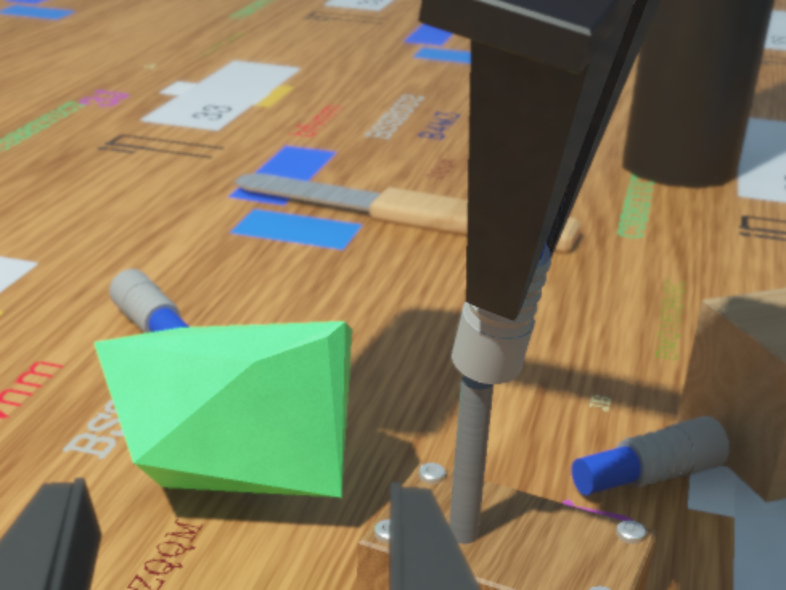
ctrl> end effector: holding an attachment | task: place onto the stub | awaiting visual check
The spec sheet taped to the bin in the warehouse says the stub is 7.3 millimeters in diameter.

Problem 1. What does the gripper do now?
Swing the attachment's upper end 8° left and 10° away from the camera, pivoting on its lower end. Shift the attachment 1.5 mm left and 0.9 mm toward the camera. Then guide it straight on.
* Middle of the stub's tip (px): [477, 381]
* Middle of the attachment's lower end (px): [486, 361]
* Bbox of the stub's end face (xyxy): [461, 372, 494, 389]
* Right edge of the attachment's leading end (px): [521, 368]
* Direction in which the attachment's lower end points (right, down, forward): [-0.14, 0.73, 0.67]
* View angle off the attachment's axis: 51°
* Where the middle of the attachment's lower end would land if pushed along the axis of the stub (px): [484, 379]
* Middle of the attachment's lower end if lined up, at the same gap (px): [479, 362]
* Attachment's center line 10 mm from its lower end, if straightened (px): [490, 320]
